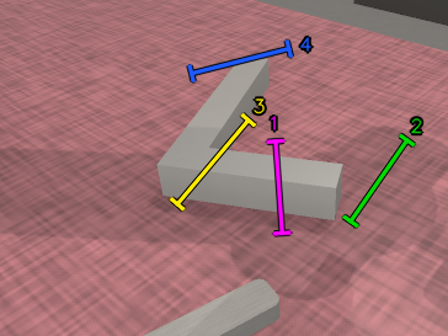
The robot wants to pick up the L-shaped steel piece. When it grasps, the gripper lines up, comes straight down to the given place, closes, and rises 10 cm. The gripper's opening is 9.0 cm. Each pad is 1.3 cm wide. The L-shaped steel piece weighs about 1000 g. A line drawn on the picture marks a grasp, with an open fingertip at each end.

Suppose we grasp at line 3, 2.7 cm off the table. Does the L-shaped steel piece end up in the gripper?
No
